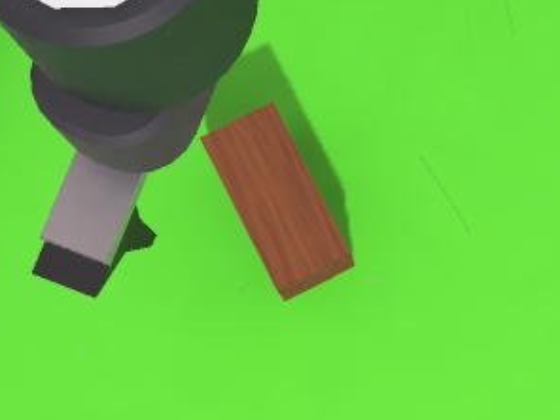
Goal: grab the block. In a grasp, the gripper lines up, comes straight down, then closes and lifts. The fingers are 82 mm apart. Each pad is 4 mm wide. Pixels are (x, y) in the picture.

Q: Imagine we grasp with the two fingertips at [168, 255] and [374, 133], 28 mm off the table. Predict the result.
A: It's held firmly, and lifts cleanly.
